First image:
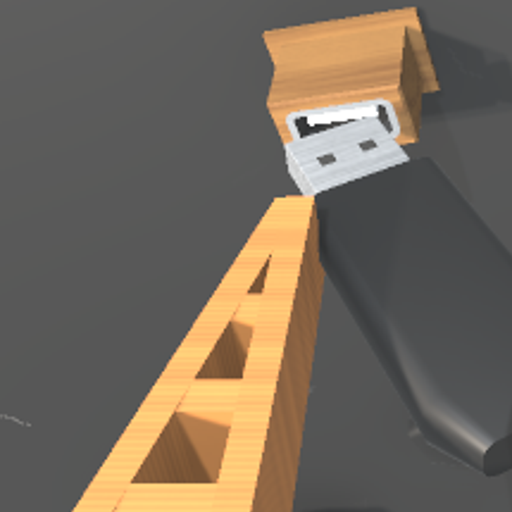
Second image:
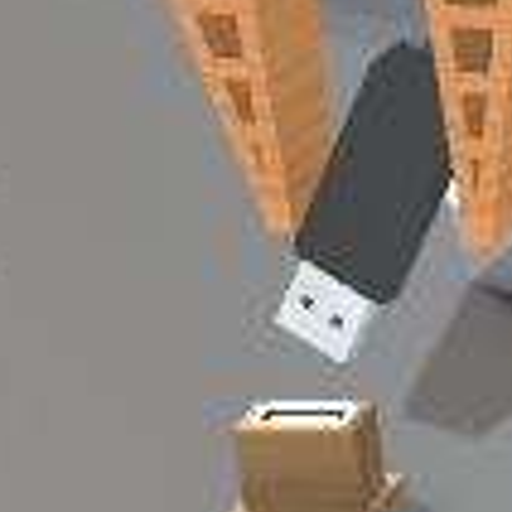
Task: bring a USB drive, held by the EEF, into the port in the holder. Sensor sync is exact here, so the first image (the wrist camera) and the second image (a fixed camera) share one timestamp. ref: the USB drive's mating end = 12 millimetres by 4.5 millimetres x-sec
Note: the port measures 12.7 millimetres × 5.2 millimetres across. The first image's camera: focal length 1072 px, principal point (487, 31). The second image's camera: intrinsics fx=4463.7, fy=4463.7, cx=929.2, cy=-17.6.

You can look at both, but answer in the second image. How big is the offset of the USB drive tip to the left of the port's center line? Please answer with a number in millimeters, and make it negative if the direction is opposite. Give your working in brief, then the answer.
Tip at (315, 339), port at (303, 414)
Gap along the axis ≈ 9.4 mm
Pushed straight in, it lands at (323, 398)
Its miss has a component of 21.8 px to the right
Scale that way ≈ 6.95 px/mm
Offset = 21.8 / 6.95 = 3.1 mm
Answer: -3.1

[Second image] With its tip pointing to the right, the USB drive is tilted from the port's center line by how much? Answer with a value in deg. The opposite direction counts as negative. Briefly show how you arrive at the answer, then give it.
Tip at (315, 339)
30 mm back along its center line: (389, 170)
If it were straight, that would be at (288, 147)
The difference has a component of 97.2 px to the right
At about 7.05 px/mm, that's 97.2 / 7.05 = 13.8 mm
Its tail end leans asin(13.8 / 30) = 27° that way, so its tip points to the left
Answer: -27

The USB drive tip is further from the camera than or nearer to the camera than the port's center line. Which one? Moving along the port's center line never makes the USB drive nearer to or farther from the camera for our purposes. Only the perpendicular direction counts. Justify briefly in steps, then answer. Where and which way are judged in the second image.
The second image: tip at (315, 339), port at (303, 414)
The first image: tip at (331, 142), port at (343, 125)
Let g be the gap along the axis, d the offset away from the second image's camera, and s the offset to the right in the second image
s ≈ 3.1 mm
In the second image it looks 10.6 mm out along the axis: 0.92 g + 0.4 d = 10.6
In the first image it looks 2.3 mm out along the axis: 0.68 g - 0.53 d - 0.5 s = 2.3
Solving: g = 9.4 mm, d = 4.8 mm
Answer: further

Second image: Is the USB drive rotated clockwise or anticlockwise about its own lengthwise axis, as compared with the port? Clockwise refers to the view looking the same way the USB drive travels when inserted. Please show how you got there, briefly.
Across its tip, its midline runs from (281, 317) to (348, 360)
Matched to the port, that would run from (278, 320) to (351, 357)
So it's rolled about 11° clockwise
Answer: clockwise

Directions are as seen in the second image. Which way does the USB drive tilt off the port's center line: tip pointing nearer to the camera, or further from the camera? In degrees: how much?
further, 11°

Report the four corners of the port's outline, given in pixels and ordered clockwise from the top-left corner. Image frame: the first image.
(292, 118), (384, 104), (393, 132), (304, 145)

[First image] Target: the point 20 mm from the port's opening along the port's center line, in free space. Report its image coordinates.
(326, 238)

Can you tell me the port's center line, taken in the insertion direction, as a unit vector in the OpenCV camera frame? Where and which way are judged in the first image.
[0.00, -0.61, 0.79]

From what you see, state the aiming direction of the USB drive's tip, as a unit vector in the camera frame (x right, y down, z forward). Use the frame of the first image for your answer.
[-0.48, -0.45, 0.75]

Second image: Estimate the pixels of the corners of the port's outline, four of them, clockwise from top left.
(267, 407), (350, 407), (339, 422), (256, 422)

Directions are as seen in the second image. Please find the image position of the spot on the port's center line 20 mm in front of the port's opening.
(285, 288)

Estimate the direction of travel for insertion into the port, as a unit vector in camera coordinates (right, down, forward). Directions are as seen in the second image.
[0.08, 0.94, 0.32]

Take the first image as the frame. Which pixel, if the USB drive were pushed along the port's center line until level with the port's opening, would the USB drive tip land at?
(339, 92)

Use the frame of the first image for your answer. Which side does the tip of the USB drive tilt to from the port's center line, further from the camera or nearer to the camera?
further

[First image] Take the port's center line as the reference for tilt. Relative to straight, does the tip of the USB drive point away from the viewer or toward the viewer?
away

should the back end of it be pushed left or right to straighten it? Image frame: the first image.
left

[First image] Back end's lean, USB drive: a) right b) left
a
